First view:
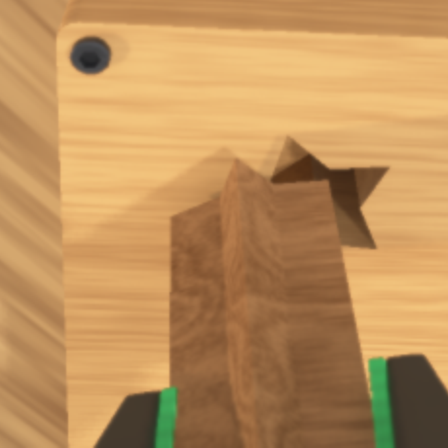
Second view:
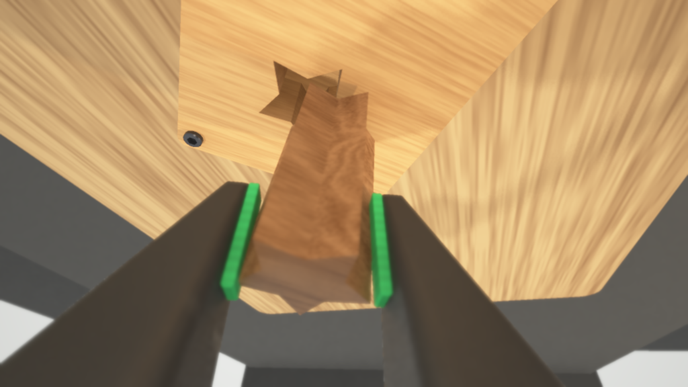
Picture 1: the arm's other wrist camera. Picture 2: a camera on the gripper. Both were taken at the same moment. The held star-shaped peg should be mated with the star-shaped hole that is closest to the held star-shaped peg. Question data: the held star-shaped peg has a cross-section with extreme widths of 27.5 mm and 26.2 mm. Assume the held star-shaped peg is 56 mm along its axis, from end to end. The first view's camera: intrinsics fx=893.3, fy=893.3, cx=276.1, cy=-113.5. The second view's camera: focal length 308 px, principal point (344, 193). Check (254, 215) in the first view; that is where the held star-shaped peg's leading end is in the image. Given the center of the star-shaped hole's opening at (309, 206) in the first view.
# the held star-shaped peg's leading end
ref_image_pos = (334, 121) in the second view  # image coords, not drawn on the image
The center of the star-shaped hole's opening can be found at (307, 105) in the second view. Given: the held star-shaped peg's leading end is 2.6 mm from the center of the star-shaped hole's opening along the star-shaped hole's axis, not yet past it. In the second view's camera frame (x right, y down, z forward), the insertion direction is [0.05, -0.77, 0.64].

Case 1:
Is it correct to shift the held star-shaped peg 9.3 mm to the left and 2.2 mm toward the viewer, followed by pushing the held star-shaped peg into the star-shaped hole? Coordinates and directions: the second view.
Not yet. Tilt the held star-shaped peg's tail end 2.8° to the right and 5.1° away from the viewer, pivoting on its tip. Then make that move, and guide it straight in.
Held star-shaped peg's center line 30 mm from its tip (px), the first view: (271, 384)
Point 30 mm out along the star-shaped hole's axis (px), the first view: (323, 359)
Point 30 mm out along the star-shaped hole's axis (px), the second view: (291, 175)
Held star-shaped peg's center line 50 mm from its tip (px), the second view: (308, 255)
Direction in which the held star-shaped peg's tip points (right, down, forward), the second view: [0.09, -0.70, 0.71]
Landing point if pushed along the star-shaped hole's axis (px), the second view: (335, 116)
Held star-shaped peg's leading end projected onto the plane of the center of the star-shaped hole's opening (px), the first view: (254, 204)
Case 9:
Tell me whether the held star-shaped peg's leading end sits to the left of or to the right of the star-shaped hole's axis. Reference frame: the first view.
Left
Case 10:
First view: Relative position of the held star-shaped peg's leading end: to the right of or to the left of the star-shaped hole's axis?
Left
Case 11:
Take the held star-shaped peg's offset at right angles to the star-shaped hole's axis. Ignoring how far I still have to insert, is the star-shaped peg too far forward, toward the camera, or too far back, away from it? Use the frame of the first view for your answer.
It's too far forward.
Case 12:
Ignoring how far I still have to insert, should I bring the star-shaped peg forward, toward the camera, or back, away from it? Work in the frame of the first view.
I should bring it back.
